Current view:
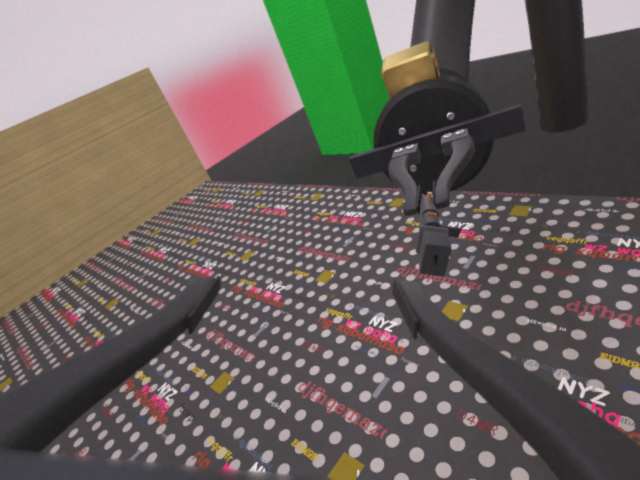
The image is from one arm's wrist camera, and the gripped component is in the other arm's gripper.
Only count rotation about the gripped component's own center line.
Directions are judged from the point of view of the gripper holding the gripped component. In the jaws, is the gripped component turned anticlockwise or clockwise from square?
Anticlockwise

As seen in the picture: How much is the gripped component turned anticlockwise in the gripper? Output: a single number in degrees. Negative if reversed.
-26
